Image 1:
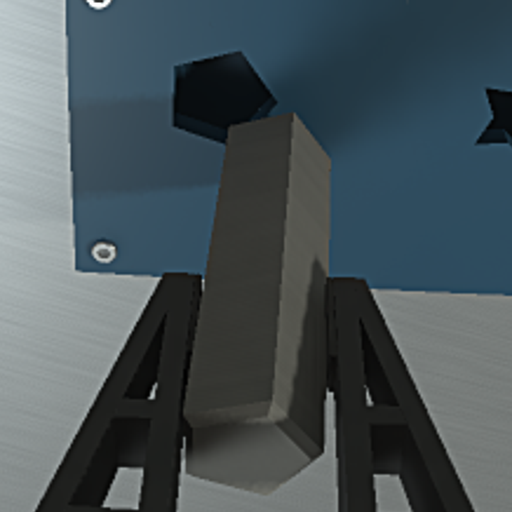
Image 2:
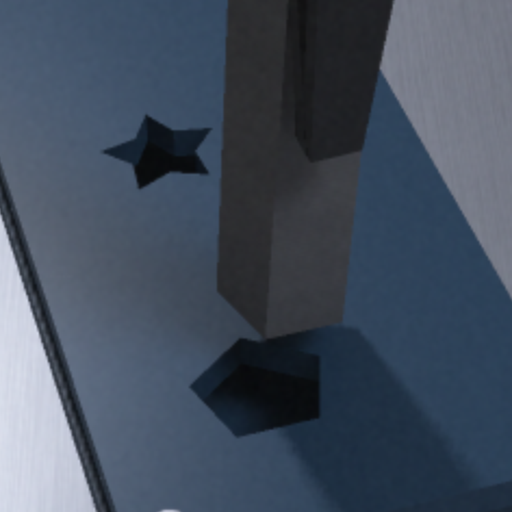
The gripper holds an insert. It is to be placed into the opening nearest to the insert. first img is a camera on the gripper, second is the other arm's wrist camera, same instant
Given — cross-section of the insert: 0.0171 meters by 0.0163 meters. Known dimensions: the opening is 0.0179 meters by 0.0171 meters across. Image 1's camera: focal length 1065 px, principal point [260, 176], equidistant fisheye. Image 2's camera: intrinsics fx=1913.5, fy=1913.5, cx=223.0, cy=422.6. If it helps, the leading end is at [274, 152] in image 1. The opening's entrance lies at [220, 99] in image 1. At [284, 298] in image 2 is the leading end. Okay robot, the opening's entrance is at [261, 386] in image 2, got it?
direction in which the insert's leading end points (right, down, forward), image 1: [0.06, -0.57, 0.82]
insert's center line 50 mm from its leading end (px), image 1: [253, 376]
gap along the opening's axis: 5.3 mm
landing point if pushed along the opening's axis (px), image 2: [284, 327]
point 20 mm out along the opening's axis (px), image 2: [257, 273]
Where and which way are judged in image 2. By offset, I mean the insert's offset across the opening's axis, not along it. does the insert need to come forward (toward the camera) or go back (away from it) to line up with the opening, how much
forward, 10.7 mm
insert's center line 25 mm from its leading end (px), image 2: [295, 153]
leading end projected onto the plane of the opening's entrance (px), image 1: [275, 136]
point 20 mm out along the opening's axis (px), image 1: [212, 163]
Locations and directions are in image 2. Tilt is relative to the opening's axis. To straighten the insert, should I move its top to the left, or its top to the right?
Top to the left
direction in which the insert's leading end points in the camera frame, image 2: [-0.03, 0.66, 0.75]
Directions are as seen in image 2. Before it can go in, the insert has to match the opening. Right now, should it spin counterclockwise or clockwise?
clockwise
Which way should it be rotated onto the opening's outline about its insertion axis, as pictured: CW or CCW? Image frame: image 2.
CW
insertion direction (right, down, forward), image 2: [0.03, 0.67, 0.74]
